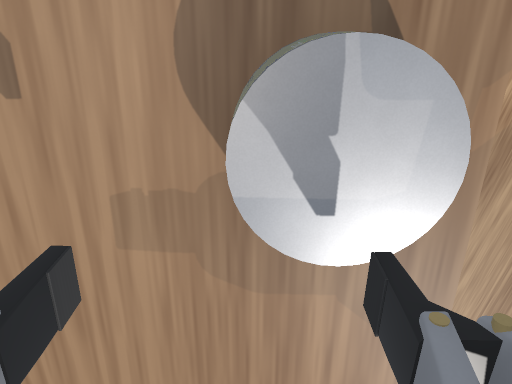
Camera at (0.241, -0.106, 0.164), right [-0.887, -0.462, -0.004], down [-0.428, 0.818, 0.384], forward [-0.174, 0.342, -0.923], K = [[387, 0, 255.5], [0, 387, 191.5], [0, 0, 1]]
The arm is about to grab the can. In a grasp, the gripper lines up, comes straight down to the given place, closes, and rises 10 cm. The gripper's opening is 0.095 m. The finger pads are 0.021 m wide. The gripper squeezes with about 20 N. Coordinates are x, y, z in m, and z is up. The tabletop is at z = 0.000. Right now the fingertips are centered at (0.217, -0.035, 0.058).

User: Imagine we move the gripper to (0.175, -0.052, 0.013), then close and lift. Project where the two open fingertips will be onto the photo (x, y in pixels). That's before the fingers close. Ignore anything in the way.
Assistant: (225, 221) and (441, 225)

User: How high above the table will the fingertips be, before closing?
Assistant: 0.013 m

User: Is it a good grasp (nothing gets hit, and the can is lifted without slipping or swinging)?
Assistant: No.
